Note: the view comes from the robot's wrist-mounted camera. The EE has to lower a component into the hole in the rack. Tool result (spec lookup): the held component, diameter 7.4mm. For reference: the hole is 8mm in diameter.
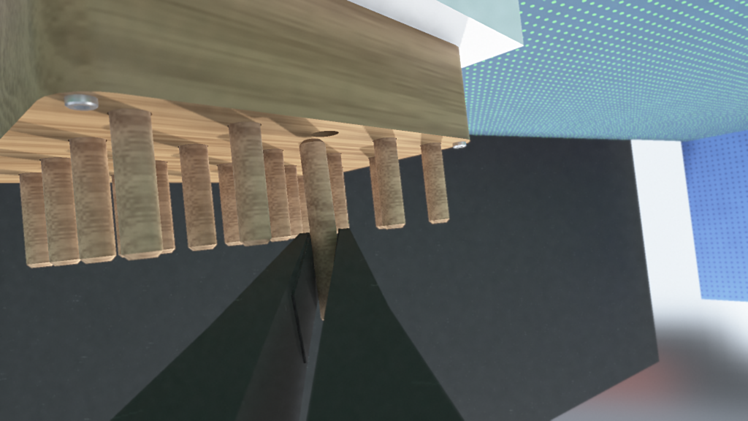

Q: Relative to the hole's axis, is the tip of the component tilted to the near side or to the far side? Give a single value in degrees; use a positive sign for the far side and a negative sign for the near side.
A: +2
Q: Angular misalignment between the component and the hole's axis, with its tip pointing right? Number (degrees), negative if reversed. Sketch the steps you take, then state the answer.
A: Tip at [311, 140]
30 mm back along its center line: [325, 245]
If it were straight, that would be at [322, 245]
The difference has a component of 2.6 px right
At about 3.57 px/mm, that's 2.6 / 3.57 = 0.7 mm
Its back end leans asin(0.7 / 30) = 1° that way, so its tip points left
=> -1
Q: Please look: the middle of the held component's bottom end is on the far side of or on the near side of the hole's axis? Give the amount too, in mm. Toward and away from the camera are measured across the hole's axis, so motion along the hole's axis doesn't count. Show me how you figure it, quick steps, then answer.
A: Tip at [311, 140], hole at [324, 133]
Gap along the axis ≈ 1.4 mm
Pushed straight in, it lands at [311, 136]
Its miss has a component of 0.9 px to the far side
Scale that way ≈ 0.73 px/mm
Offset = 0.9 / 0.73 = 1.2 mm
=> far side, 1.2 mm
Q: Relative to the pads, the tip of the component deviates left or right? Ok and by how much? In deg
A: left, 2 degrees
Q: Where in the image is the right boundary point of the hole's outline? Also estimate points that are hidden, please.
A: [338, 132]
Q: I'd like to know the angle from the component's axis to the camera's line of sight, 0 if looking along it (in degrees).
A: 77 degrees
